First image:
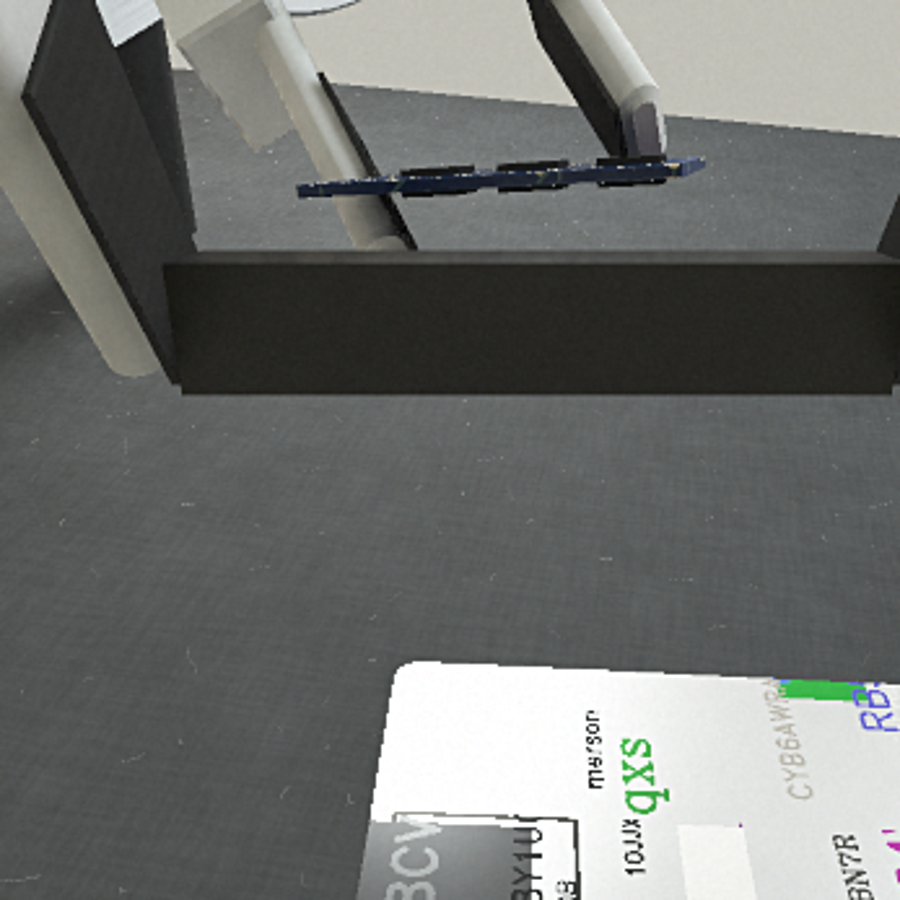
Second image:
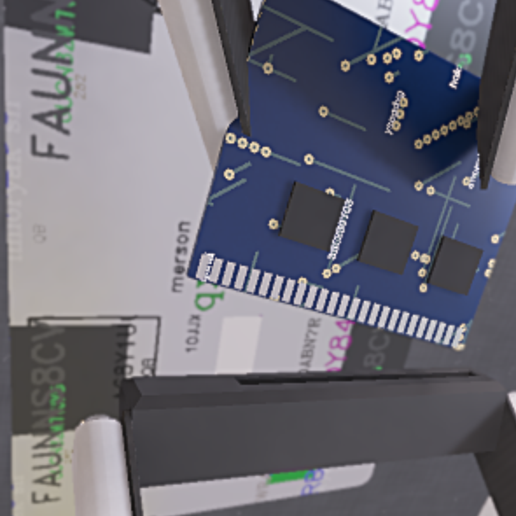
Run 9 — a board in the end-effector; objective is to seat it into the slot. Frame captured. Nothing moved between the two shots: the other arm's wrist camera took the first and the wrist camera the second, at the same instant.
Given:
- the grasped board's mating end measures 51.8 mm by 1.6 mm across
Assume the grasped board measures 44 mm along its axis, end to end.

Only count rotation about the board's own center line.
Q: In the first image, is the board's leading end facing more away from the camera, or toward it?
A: toward
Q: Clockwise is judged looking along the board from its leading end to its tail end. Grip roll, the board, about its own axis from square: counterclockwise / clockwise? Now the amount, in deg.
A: clockwise, 26°
